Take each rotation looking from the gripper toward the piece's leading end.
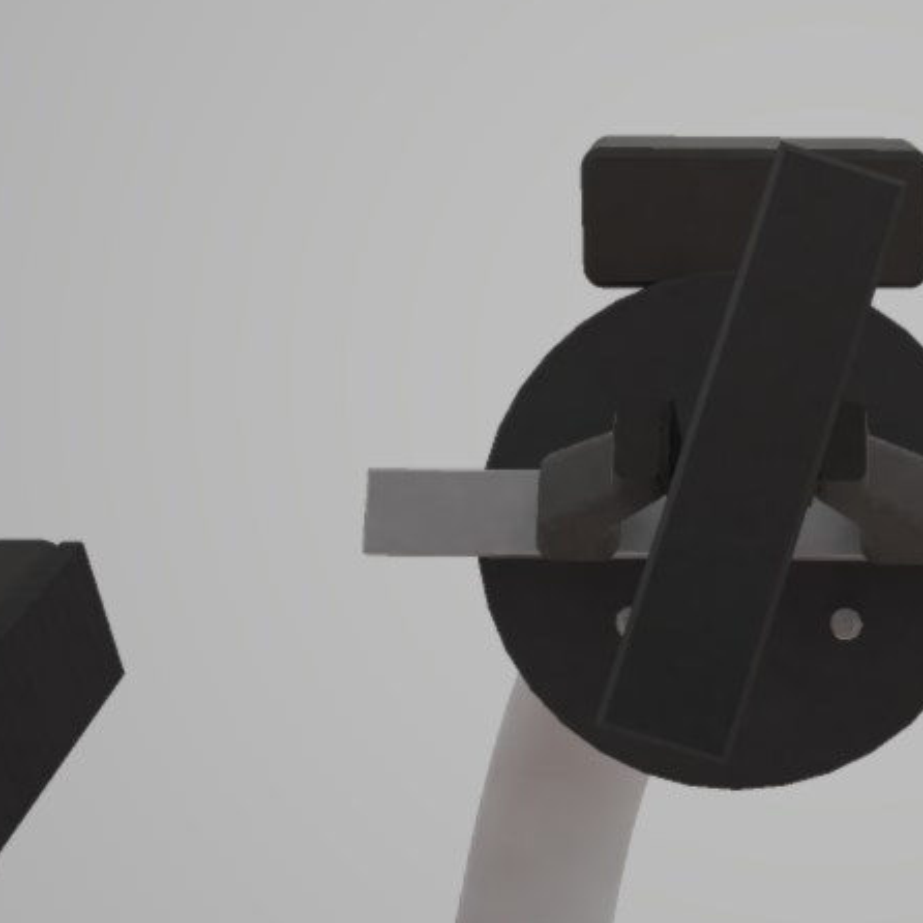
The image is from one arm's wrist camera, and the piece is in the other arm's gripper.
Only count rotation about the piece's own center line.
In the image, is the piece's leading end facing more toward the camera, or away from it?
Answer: Toward
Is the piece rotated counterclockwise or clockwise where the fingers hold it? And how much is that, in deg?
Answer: 16.5 degrees counterclockwise
